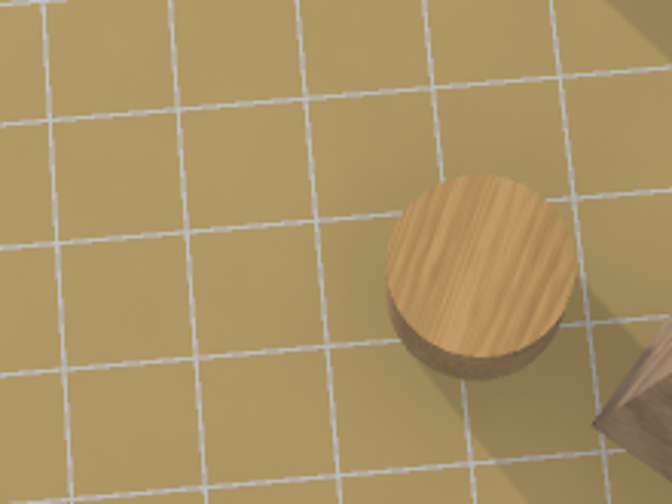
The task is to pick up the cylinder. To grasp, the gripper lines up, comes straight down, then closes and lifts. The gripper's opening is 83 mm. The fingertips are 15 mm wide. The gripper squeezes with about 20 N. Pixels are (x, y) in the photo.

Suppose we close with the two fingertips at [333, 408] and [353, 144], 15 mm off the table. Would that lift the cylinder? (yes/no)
no
